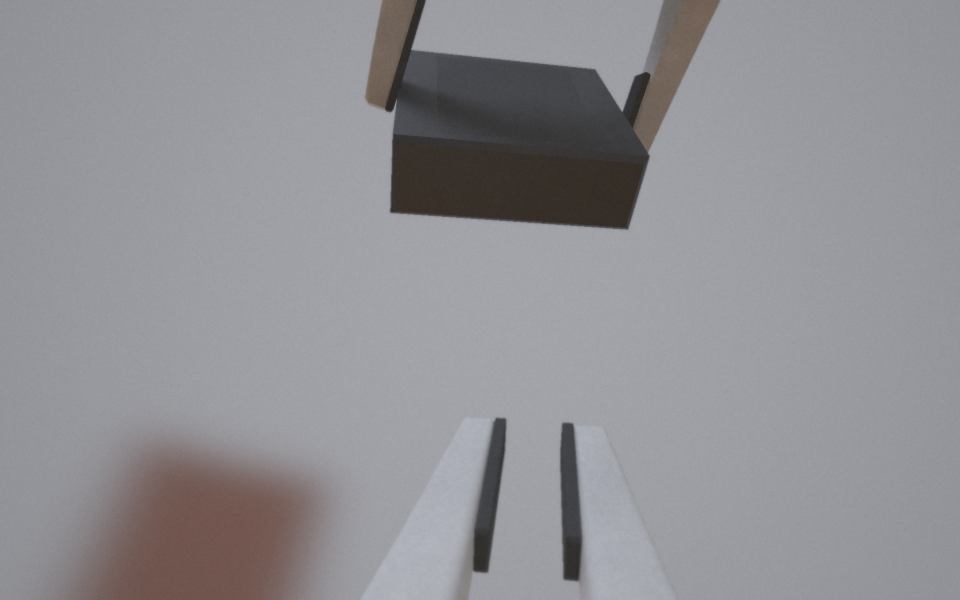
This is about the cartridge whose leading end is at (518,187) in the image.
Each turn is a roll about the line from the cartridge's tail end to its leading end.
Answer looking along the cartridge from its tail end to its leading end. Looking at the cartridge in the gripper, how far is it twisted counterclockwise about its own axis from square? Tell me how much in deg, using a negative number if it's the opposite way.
-15
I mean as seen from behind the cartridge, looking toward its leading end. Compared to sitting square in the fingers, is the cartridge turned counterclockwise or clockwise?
clockwise
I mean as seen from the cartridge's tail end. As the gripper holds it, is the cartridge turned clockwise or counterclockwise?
clockwise
